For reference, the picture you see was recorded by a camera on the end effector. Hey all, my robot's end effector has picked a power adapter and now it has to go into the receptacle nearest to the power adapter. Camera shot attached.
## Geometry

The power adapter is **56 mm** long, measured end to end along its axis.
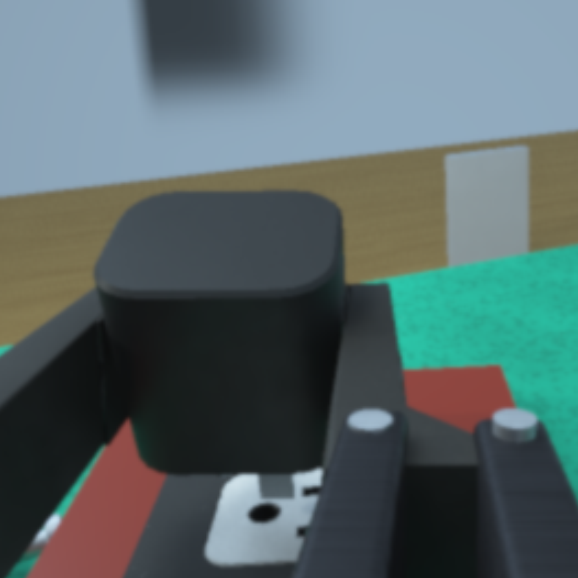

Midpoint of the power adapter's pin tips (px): [255, 469]
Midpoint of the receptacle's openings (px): [294, 511]
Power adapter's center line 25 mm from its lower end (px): [242, 376]
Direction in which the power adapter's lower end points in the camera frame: [0.01, 0.86, 0.51]
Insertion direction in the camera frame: [0.04, 0.97, 0.22]
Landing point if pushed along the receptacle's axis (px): [259, 510]
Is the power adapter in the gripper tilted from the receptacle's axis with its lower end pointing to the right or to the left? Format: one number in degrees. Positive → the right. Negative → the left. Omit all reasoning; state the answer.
+1
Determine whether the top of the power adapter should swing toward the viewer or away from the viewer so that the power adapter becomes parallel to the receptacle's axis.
Away
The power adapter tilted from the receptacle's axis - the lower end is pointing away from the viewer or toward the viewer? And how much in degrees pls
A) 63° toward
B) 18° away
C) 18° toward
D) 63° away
B
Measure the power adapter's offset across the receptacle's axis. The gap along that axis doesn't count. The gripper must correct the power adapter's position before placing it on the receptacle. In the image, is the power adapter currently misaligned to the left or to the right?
To the left
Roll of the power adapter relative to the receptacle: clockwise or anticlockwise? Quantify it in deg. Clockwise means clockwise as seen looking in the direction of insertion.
Clockwise, 2°
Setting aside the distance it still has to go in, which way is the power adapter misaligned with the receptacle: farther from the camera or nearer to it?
Farther
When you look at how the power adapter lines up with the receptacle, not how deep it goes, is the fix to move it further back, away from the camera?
No
